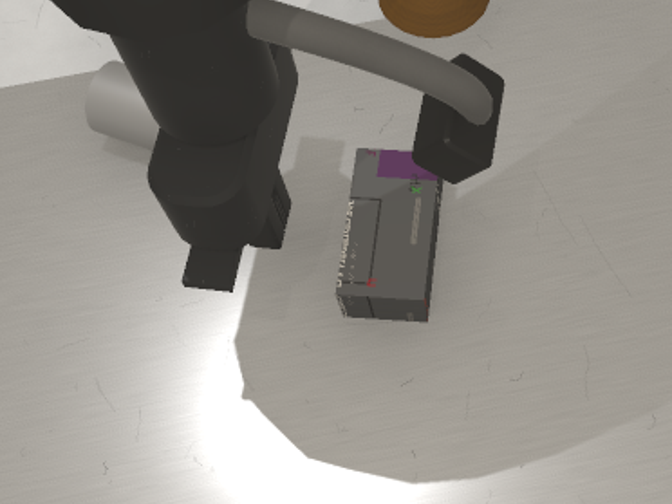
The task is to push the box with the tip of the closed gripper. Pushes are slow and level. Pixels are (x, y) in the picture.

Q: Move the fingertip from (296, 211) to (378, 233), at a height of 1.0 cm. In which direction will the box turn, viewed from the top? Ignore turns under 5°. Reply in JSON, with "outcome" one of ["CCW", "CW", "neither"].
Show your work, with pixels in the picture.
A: In the picture, it goes mostly right.
The center of mass is at (392, 234).
The push's line passes through the center of mass.
Pushing right, through the center of mass, slides it with almost no turn.
Answer: {"outcome": "neither"}
